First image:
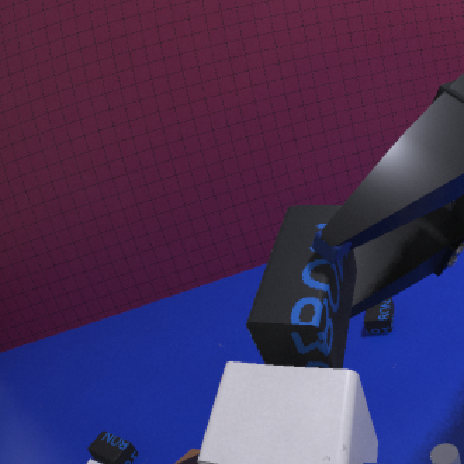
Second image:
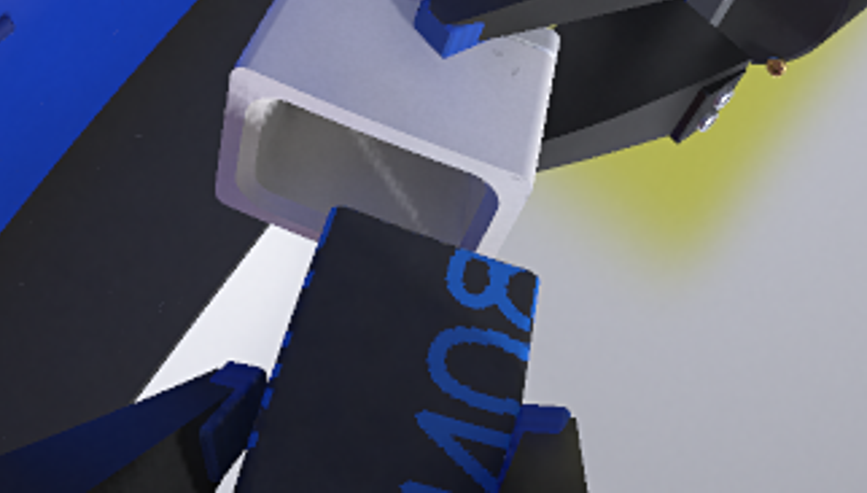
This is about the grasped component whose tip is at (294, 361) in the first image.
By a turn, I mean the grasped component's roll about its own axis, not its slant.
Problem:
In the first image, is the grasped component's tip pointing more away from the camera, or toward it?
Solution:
Toward
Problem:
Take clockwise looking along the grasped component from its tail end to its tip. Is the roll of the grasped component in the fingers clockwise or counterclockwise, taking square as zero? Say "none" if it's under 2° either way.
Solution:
Clockwise
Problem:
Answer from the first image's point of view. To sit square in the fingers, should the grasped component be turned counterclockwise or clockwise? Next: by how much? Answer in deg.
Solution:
24° clockwise
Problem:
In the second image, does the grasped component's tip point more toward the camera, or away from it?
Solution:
Away
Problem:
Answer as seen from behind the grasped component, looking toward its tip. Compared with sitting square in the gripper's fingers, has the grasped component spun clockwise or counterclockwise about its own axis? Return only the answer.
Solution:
Clockwise
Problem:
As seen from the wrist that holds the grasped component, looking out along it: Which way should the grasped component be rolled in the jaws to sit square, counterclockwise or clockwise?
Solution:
Counterclockwise
